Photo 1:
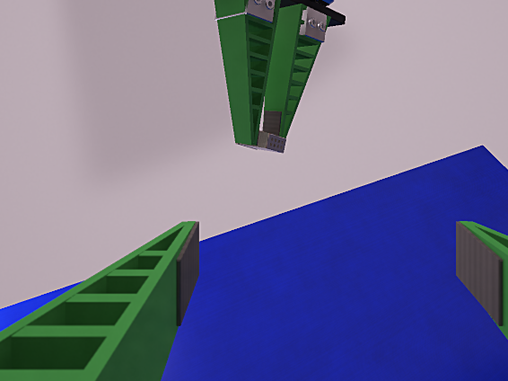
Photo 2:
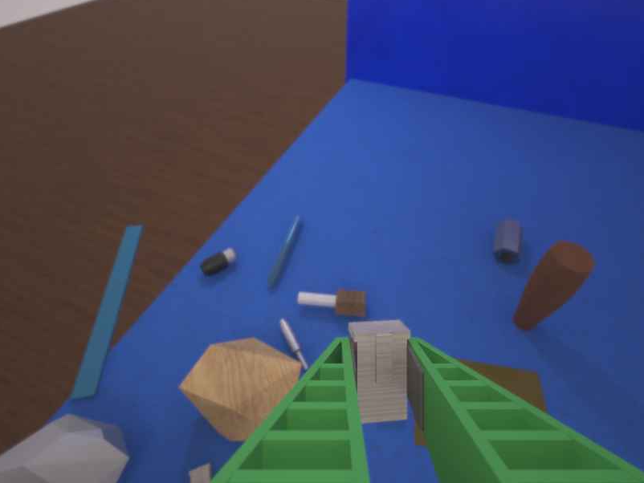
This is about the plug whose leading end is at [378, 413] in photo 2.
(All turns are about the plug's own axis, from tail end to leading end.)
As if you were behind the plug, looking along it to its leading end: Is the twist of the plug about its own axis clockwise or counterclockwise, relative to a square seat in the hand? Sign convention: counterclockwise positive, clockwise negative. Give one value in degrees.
8
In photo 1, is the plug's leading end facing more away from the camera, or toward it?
Toward
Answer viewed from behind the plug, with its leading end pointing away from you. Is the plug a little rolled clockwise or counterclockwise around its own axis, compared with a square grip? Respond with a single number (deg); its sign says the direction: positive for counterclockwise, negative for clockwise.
8
